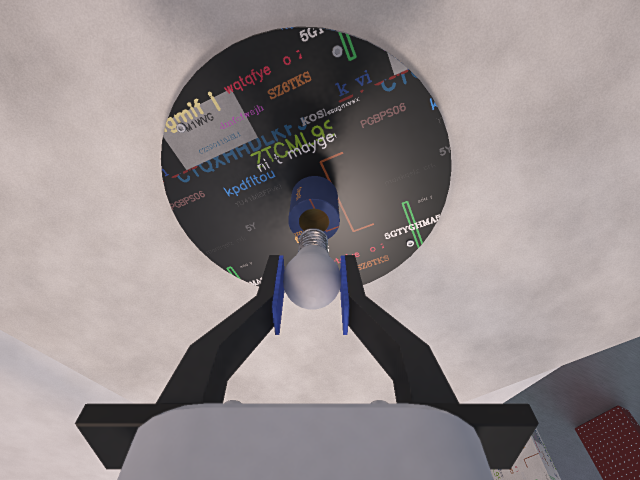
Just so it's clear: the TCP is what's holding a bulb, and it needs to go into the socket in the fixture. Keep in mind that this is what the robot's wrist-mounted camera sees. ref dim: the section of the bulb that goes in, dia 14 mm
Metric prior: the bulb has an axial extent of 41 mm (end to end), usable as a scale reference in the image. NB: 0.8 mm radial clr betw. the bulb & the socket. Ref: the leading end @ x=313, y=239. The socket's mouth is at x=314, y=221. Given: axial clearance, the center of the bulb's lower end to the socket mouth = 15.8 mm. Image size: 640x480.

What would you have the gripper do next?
It's lined up and straight, so slide it straight in.
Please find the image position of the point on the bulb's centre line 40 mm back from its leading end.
x=311, y=298
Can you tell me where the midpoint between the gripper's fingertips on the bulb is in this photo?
x=312, y=269
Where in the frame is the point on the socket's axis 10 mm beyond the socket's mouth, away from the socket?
x=313, y=232
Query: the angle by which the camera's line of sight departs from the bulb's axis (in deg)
34°
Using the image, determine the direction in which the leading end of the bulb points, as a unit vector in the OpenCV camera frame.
[0.01, -0.56, 0.83]
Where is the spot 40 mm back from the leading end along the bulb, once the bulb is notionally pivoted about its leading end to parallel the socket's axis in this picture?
x=311, y=298
